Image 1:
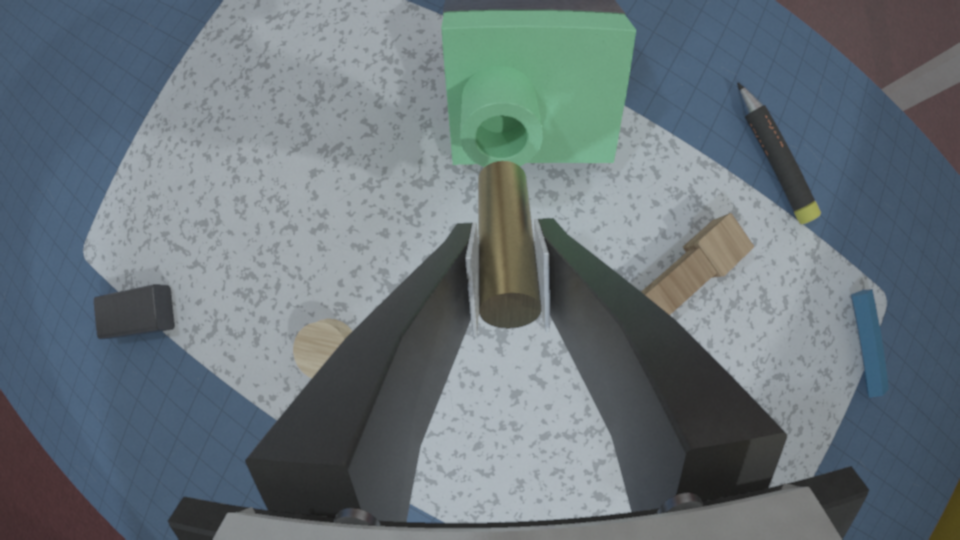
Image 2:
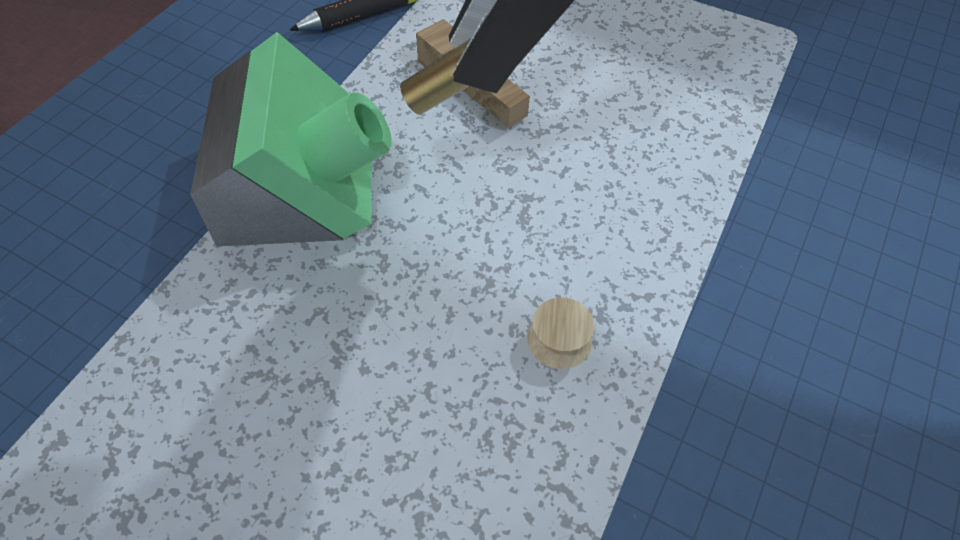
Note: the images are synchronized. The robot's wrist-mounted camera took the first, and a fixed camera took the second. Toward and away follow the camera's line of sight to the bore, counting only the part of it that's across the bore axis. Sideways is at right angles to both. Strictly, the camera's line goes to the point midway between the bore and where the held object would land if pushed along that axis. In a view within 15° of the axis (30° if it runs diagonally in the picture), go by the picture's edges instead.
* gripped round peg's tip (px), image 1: (502, 180)
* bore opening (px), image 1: (501, 138)
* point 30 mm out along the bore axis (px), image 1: (504, 182)
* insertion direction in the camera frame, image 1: [0.00, -0.77, 0.64]
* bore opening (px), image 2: (369, 122)
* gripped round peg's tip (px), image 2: (412, 98)
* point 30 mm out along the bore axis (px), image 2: (414, 95)
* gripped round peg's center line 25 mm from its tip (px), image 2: (452, 73)
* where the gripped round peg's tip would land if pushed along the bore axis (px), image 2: (369, 124)
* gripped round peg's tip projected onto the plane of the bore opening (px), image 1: (499, 138)
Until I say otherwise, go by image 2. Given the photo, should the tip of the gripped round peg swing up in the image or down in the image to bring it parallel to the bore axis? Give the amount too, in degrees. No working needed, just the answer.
0°
